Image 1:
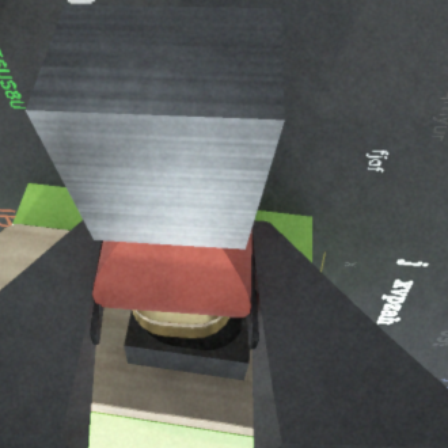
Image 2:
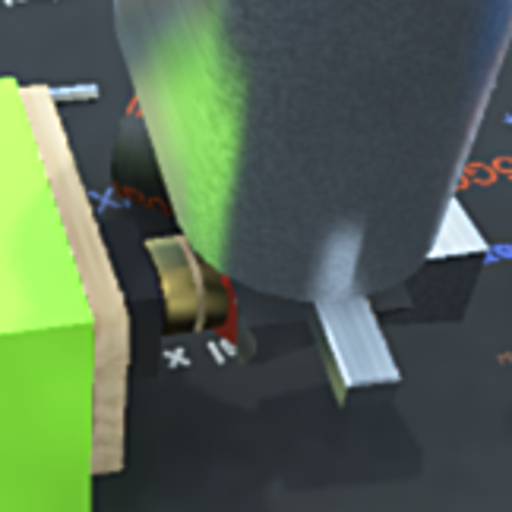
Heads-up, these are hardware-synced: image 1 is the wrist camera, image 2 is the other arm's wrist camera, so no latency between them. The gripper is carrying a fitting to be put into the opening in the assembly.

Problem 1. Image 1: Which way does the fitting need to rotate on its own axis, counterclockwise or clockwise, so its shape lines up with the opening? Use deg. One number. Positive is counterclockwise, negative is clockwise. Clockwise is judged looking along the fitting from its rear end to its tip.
-2.9

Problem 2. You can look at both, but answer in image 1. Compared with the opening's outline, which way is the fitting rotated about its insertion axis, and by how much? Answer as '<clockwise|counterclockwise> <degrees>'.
counterclockwise 2.9
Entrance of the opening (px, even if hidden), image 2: (145, 296)

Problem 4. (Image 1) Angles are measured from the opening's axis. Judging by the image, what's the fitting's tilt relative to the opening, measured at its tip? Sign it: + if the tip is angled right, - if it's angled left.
2.3°

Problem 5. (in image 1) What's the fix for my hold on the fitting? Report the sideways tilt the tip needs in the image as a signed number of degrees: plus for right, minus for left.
-2.3°

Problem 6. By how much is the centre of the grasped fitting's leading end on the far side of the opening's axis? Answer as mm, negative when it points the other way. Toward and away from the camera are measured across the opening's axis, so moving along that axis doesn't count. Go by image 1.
0.4
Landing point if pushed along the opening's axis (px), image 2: (143, 290)
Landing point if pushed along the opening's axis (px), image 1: (181, 306)
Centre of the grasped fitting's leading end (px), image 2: (151, 289)
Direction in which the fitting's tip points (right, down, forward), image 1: [0.04, 0.60, 0.80]
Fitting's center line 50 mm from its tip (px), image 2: (380, 254)
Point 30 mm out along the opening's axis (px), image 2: (287, 278)
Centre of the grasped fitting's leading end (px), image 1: (182, 303)

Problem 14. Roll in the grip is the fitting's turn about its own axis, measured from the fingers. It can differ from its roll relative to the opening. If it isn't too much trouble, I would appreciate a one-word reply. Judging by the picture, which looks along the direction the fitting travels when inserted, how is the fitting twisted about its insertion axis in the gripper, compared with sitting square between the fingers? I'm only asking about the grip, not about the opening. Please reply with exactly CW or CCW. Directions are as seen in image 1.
CW

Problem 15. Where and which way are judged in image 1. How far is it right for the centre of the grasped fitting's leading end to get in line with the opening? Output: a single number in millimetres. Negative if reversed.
2.2

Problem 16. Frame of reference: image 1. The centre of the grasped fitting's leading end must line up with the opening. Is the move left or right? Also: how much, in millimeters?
Right, 2.2 mm
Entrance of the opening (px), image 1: (192, 308)
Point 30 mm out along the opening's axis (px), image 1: (195, 234)
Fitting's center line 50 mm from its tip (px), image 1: (169, 145)

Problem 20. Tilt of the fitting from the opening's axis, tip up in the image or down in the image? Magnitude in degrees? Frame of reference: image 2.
Down, 1.5°
